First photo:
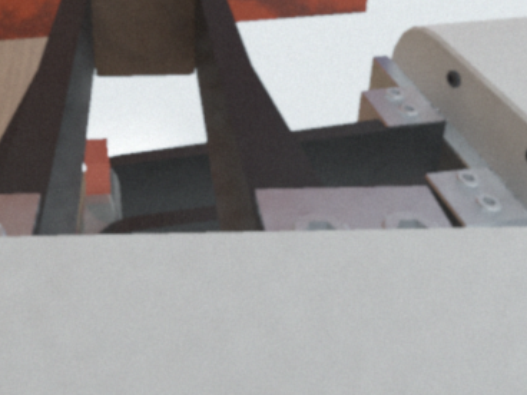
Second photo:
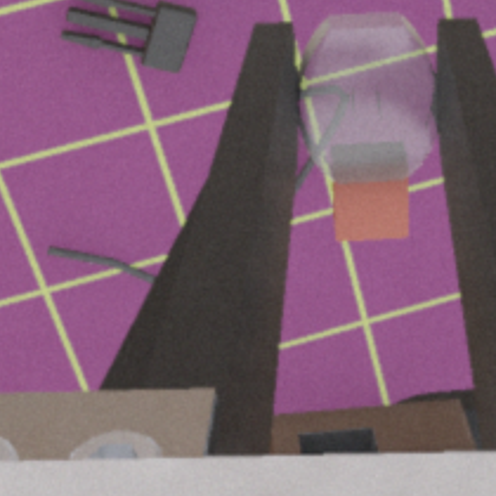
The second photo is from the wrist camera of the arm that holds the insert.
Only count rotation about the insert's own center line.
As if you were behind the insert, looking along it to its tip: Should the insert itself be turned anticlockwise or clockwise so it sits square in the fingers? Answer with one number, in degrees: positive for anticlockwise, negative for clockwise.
-4

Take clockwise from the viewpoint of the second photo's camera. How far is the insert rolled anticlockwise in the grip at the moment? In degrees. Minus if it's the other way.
4
